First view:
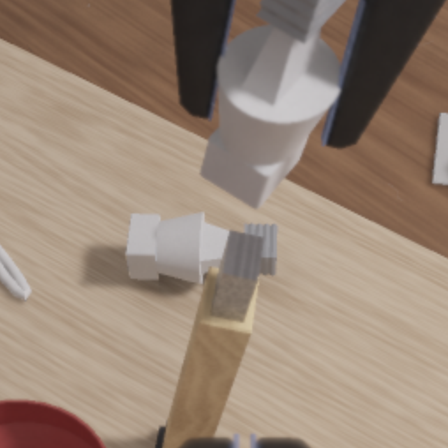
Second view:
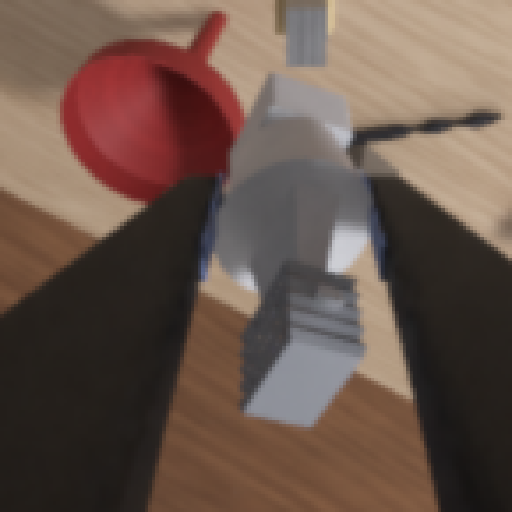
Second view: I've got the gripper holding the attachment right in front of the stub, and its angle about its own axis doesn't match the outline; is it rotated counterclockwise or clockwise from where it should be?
It's rotated 24° clockwise from where it should be.
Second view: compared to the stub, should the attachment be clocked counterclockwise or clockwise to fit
counterclockwise
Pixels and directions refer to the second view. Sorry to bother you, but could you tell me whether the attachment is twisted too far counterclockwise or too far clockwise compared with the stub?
Clockwise
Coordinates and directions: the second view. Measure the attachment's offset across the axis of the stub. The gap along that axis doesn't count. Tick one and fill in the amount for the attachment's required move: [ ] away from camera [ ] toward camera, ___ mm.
Toward camera, 1 mm
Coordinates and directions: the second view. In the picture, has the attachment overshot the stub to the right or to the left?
It has overshot to the left.
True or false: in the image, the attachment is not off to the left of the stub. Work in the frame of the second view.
False
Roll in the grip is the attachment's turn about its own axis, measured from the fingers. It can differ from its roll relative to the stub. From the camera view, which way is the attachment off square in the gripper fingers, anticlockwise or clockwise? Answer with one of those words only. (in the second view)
clockwise
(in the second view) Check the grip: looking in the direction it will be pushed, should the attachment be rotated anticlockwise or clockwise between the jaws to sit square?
It should be rotated anticlockwise between the jaws.
